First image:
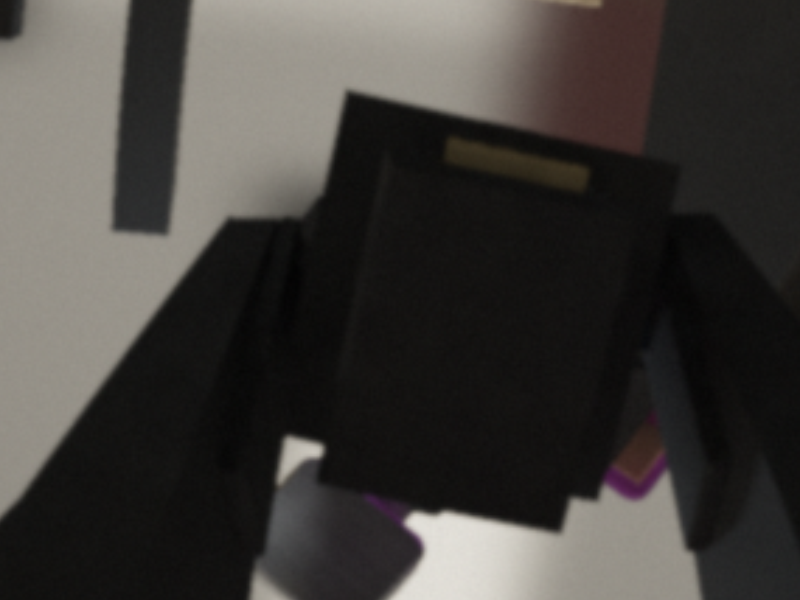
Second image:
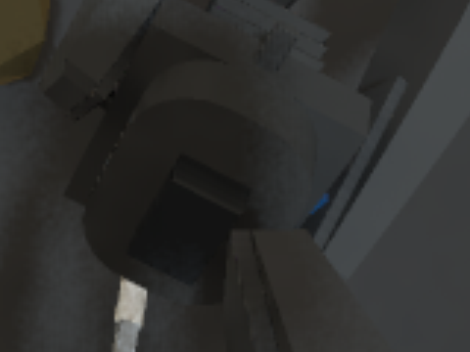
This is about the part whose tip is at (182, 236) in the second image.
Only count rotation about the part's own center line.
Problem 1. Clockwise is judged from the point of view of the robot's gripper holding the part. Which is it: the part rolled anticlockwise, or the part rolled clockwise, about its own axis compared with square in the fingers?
Clockwise
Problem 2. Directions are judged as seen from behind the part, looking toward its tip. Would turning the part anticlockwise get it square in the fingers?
Yes
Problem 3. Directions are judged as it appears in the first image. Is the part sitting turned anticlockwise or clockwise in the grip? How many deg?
Clockwise, 13°
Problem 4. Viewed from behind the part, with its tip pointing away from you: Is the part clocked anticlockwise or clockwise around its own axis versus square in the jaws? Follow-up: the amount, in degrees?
Clockwise, 13°
